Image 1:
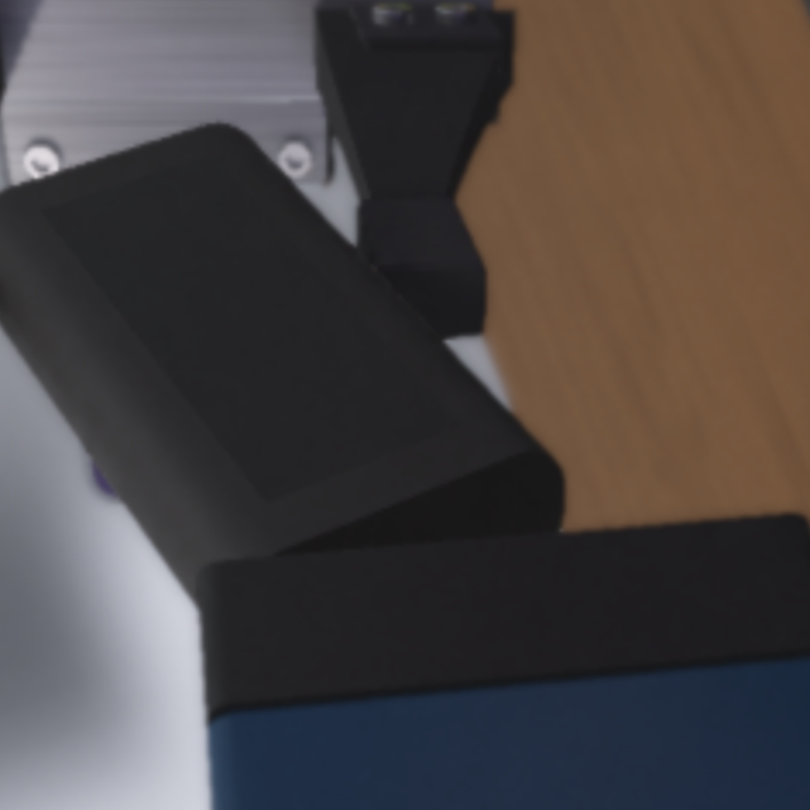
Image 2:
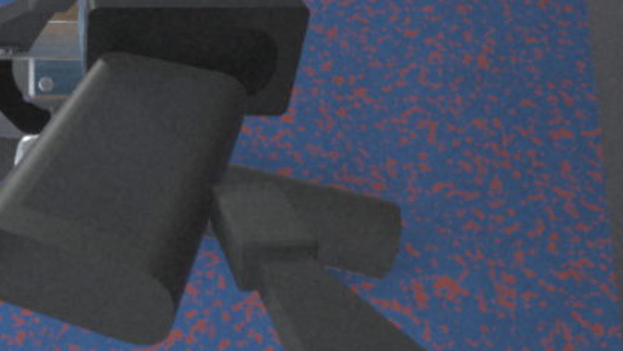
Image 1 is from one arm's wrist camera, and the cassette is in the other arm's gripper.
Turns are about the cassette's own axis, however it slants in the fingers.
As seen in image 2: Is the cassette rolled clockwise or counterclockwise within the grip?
Clockwise
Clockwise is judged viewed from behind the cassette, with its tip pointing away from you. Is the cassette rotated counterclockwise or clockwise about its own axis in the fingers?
Clockwise
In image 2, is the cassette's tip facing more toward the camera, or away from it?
Away
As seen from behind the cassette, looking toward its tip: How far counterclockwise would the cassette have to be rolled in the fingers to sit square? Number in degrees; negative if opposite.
5
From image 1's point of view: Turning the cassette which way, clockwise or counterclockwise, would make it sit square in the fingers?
Clockwise
